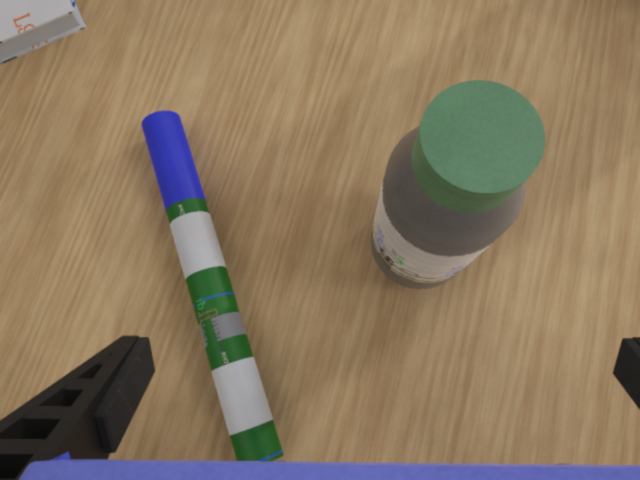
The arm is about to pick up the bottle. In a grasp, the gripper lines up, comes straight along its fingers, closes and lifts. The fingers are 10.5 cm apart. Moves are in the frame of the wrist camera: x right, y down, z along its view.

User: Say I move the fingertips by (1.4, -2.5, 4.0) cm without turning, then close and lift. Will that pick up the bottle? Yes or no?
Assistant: No
